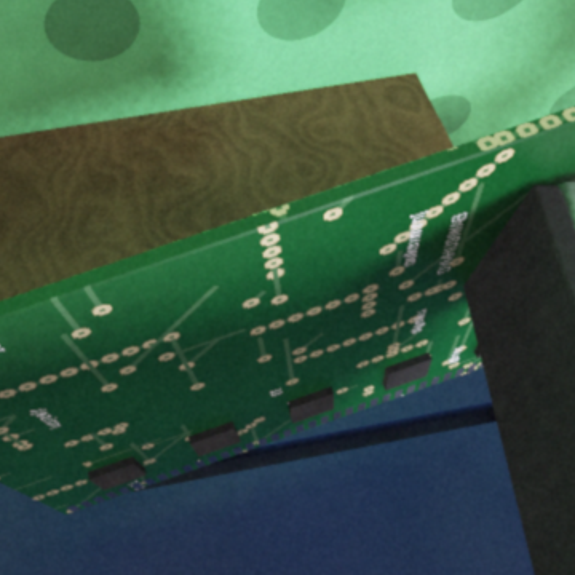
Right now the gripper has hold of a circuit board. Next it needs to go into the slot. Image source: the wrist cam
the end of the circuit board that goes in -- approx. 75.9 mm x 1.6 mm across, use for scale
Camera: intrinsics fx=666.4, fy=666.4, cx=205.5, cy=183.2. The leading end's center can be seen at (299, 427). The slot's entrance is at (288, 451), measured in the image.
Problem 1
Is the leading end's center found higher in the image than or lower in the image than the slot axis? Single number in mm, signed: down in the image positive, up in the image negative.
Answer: 0.2
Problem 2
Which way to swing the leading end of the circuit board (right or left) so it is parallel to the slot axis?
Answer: left
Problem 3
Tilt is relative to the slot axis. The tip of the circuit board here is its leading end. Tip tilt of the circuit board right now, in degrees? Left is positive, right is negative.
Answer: -7°
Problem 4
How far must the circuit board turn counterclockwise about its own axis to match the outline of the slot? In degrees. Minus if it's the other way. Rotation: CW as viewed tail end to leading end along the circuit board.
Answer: -7
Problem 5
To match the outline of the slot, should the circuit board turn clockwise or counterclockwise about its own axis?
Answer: clockwise
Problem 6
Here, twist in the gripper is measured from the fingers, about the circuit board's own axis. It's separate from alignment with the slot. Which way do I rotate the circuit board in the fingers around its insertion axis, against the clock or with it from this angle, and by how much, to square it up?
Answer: With the clock, 17°
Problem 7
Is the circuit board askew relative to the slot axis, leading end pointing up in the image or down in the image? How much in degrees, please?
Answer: up, 1°
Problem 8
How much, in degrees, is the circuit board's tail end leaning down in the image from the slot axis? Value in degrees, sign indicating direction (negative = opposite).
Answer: 1
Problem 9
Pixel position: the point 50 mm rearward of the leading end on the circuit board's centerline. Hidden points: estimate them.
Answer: (276, 286)
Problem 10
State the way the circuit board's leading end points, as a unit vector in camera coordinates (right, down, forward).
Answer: [0.16, 0.56, 0.81]
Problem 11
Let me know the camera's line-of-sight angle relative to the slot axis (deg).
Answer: 14°
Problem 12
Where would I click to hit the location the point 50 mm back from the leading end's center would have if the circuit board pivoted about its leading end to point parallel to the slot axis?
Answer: (338, 275)
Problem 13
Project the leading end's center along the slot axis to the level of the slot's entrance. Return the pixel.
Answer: (292, 452)
